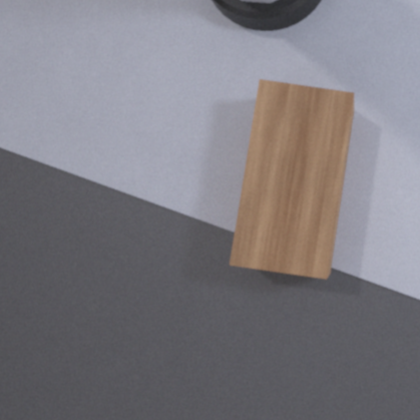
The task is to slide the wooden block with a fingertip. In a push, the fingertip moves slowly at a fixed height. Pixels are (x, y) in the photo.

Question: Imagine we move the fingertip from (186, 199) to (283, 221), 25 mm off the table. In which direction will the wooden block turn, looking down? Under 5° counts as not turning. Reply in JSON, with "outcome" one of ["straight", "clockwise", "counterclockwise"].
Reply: {"outcome": "counterclockwise"}
